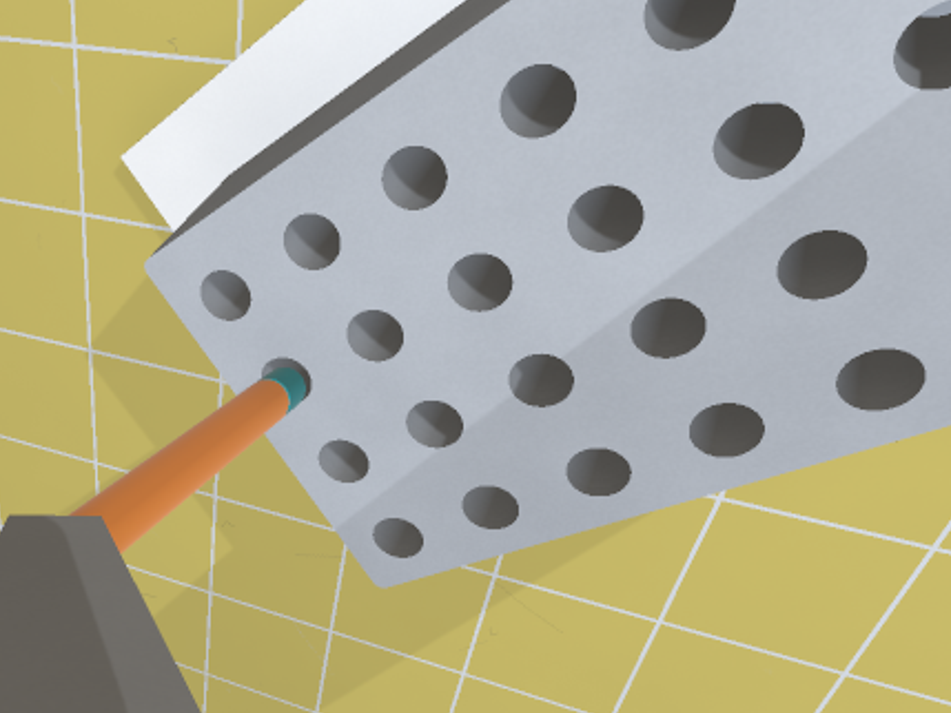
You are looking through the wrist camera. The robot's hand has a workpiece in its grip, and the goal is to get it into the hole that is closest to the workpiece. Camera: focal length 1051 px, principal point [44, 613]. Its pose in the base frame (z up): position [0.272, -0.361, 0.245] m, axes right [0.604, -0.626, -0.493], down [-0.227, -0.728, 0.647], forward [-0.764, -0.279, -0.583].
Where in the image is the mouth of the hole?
[286, 381]
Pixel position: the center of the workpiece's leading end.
[285, 387]
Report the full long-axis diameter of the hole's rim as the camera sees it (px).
53 px
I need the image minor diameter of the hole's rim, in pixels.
44 px
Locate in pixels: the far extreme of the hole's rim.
[273, 398]
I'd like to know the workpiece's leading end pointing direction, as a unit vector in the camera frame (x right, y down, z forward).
[0.48, -0.40, 0.78]
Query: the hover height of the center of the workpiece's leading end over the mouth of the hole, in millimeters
8.7 mm
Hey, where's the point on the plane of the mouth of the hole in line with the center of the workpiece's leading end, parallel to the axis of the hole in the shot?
[300, 366]
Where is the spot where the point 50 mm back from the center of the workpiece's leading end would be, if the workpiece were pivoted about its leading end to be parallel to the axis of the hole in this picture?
[187, 529]
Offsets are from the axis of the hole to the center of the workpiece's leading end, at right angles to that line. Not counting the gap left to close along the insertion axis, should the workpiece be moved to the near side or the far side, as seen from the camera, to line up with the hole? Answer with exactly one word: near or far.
far
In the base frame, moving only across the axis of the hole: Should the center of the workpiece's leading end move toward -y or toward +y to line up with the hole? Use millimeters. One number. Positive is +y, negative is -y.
-1.5
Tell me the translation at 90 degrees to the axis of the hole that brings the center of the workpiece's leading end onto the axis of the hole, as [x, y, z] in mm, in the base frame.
[-5.0, -1.5, 0.0]
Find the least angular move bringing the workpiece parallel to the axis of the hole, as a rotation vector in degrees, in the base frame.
[13, -13, 0]
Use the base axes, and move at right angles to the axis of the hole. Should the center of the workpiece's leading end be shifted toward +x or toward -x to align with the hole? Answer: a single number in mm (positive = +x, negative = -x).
-5.0
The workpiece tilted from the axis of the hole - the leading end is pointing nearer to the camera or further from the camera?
further
